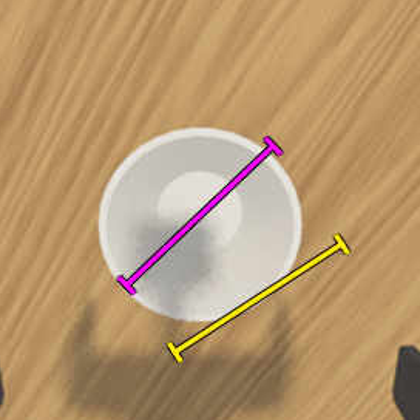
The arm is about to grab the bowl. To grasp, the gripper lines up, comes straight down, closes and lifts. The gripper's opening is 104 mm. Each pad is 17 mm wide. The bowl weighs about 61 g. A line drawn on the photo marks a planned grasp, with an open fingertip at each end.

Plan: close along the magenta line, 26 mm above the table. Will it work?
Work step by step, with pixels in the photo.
Open fingertips: (126, 285) and (273, 146)
Way in: clear.
The fingers overlap it by 11 mm from their tips.
Width at the pads: 96 mm
Once gripped, the pads press on it head-on.
Weight: about 61 g
Center of mass: (199, 219), 3 mm horizontally from the middle of where it's gripped
The pads can hold that.
Answer: Yes.
